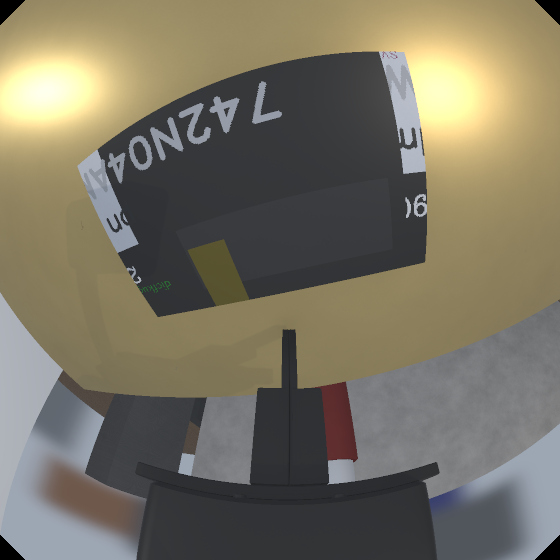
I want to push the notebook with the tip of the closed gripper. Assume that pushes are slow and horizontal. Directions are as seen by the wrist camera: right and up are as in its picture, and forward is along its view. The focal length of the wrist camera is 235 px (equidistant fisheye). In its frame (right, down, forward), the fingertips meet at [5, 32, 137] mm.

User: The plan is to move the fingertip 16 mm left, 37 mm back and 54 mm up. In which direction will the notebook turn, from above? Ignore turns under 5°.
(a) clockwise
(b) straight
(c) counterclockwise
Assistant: b
